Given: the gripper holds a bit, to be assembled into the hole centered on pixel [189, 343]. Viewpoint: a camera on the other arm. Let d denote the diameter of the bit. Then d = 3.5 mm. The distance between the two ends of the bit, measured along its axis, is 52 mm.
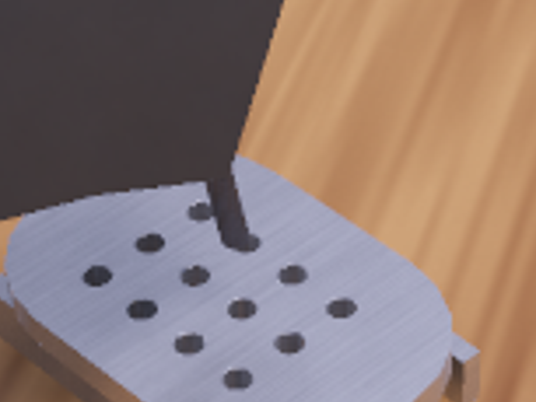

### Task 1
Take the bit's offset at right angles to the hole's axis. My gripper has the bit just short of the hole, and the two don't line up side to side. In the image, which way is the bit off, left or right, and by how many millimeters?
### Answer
Right, 7 mm
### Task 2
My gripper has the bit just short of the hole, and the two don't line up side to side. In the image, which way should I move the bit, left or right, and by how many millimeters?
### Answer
Left, 7 mm
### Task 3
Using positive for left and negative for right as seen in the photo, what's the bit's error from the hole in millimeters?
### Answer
-7 mm
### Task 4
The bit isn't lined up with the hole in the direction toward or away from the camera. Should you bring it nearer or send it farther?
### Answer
Nearer
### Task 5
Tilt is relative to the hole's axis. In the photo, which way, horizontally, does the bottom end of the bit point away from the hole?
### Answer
Right
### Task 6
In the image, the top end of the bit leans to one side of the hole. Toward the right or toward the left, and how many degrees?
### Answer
Toward the left, 7.3°
